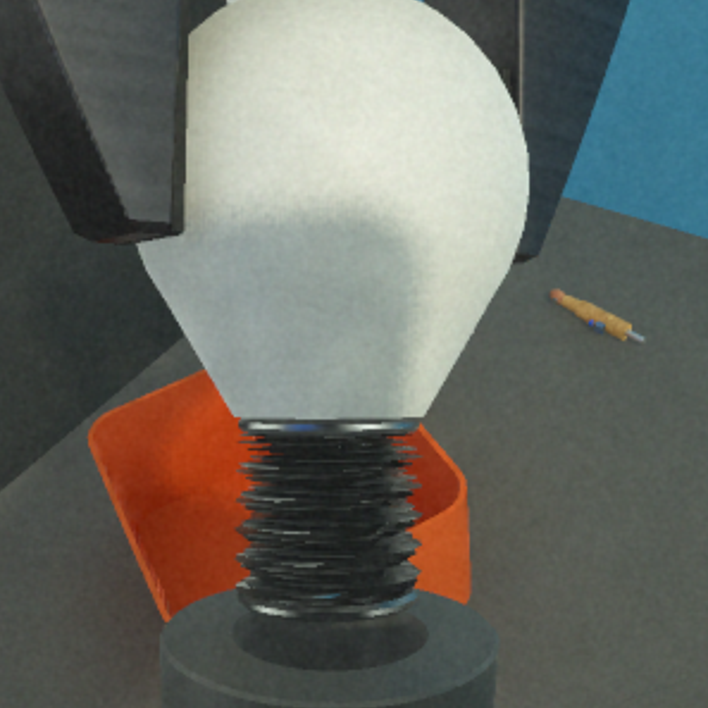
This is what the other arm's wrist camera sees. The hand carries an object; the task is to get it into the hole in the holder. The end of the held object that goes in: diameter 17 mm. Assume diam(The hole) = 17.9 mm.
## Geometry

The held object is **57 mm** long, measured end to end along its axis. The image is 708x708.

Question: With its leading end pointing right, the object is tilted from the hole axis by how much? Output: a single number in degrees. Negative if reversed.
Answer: 1
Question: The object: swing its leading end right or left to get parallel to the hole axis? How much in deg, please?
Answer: 1 deg left
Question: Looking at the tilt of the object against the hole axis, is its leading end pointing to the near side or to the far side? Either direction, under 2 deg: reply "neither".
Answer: Near side
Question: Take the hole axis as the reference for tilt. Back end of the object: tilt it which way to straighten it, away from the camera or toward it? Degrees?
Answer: Toward the camera, 8°
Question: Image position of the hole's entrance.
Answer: [329, 631]
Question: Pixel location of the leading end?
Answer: [327, 602]
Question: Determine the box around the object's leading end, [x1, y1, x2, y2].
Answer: [242, 585, 412, 622]
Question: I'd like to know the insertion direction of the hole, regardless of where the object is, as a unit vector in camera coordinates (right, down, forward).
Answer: [0.00, 1.00, -0.02]
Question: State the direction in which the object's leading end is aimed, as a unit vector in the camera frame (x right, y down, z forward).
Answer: [0.00, 0.99, -0.15]
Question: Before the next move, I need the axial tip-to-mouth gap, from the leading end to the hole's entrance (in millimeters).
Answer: 2.7
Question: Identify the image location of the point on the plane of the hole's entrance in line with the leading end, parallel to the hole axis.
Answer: [327, 629]
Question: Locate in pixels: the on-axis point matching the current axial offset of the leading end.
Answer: [330, 603]
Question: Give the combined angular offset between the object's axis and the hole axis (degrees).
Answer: 8
